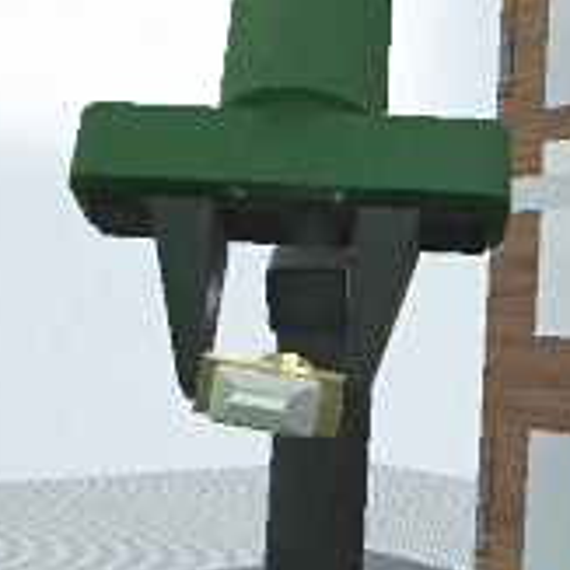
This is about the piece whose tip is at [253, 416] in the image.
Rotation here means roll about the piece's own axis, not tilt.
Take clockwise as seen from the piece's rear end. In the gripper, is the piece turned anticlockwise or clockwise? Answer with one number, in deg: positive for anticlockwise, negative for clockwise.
7.1

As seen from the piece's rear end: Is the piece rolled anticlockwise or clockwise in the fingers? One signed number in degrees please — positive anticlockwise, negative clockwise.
7.1
